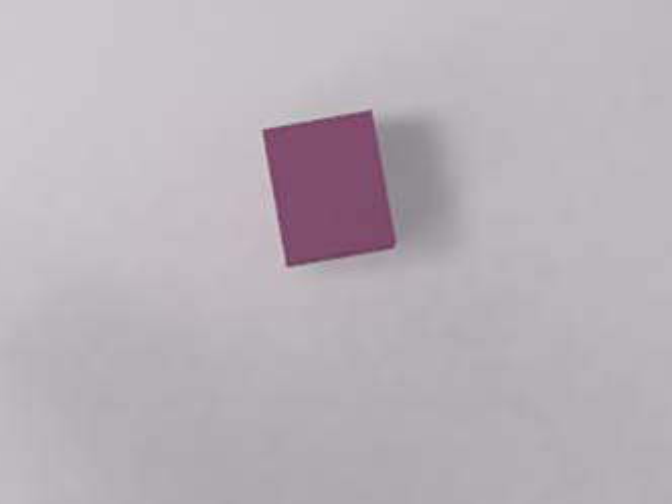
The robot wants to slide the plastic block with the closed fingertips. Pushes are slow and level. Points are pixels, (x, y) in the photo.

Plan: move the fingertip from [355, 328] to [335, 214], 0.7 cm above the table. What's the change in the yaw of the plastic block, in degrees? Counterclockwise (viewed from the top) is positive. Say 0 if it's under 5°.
0
